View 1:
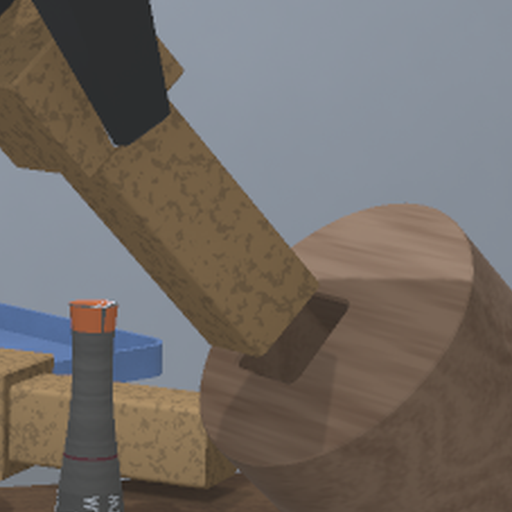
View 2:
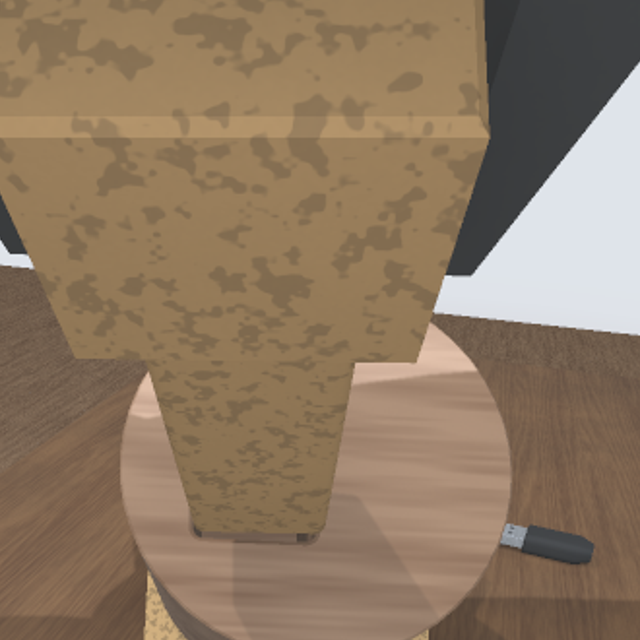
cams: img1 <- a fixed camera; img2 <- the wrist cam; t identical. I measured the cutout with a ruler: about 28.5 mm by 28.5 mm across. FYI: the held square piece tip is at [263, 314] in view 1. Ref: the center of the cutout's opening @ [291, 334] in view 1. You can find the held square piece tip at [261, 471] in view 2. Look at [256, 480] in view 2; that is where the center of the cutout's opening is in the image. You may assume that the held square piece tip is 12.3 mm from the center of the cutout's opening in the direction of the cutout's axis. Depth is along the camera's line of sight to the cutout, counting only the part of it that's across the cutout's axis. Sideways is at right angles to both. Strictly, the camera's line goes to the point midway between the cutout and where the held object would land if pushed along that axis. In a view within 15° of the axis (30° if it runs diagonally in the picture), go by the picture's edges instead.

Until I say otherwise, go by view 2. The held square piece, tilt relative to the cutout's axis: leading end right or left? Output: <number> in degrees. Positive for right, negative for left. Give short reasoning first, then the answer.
Leading end at [261, 471]
50 mm back along its center line: [255, 342]
If it were straight, that would be at [276, 362]
The difference has a component of 23.3 px left
At about 6.42 px/mm, that's 23.3 / 6.42 = 3.6 mm
Its back end leans asin(3.6 / 50) = 4° that way, so its leading end points right
=> 4
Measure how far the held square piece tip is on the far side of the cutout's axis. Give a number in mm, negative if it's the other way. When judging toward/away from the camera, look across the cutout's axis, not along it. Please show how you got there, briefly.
View 2: leading end at [261, 471], cutout at [256, 480]
View 1: leading end at [263, 314], cutout at [291, 334]
Let g be the gap along the axis, d the offset away from view 2's camera, and s the offset to the right in view 2
s ≈ 0.8 mm
In view 2 it looks 2.0 mm out along the axis: 0.32 g + 0.95 d - 0.01 s = 2.0
In view 1 it looks 9.4 mm out along the axis: 0.82 g + 0.14 d - 0.55 s = 9.4
Solving: g = 12.3 mm, d = -2.0 mm
=> -2.0
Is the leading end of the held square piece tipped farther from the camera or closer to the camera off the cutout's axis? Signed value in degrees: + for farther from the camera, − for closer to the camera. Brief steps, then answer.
If it were straight, the held square piece would be seen about 20° from end-on
It's seen about 23° from end-on
Its back end leans 23 - 20 = 3° farther from the camera, so its leading end points closer to the camera
=> -3
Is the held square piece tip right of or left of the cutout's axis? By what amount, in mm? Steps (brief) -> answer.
Leading end at [261, 471], cutout at [256, 480]
Gap along the axis ≈ 12.3 mm
Pushed straight in, it lands at [258, 488]
Its miss has a component of 3.3 px right
Scale that way ≈ 4.28 px/mm
Offset = 3.3 / 4.28 = 0.8 mm
=> 0.8 mm right
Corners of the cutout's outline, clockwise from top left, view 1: [288, 287], [349, 303], [293, 382], [233, 364]
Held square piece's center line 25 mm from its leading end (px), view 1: [213, 254]
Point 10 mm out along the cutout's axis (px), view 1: [271, 312]
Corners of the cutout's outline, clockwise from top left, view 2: [198, 419], [318, 425], [316, 541], [192, 536]
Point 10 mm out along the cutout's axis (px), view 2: [258, 465]
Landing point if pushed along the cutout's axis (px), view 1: [288, 340]
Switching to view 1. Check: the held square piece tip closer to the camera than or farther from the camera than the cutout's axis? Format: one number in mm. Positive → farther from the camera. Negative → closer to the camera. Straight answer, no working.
-1.2
